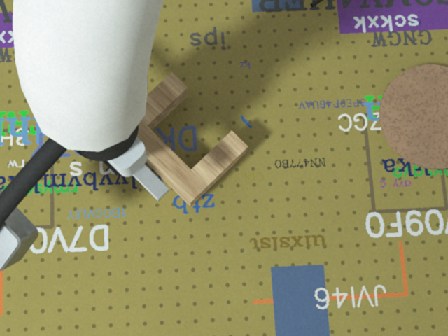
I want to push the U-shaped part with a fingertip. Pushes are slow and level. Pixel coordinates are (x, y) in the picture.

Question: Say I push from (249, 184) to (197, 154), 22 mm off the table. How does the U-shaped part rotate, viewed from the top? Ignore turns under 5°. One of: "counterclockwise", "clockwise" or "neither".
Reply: neither

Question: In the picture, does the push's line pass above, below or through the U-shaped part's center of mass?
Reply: Through it

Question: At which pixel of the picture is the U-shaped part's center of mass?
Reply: (175, 144)

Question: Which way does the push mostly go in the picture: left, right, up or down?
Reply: left
